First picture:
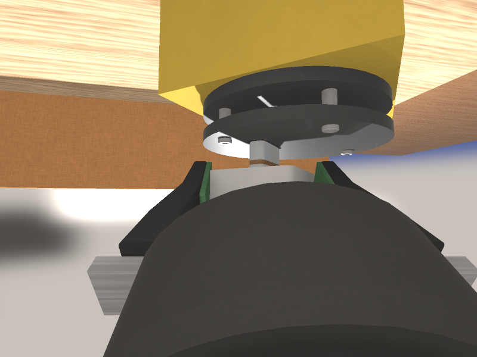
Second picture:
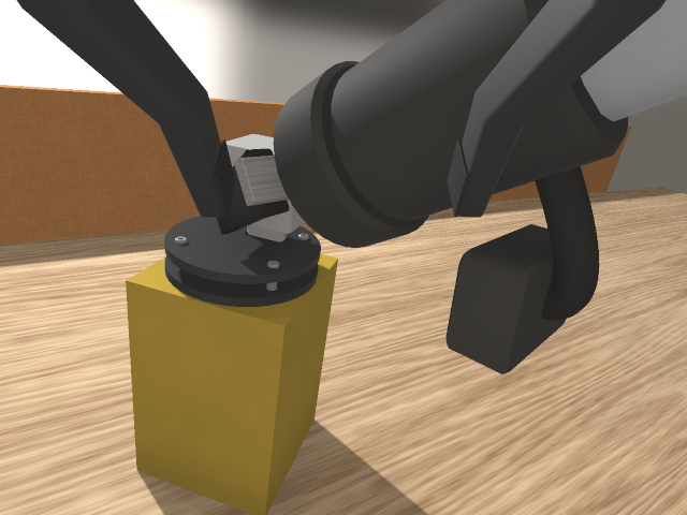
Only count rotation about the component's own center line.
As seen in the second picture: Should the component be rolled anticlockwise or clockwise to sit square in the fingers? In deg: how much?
28° clockwise
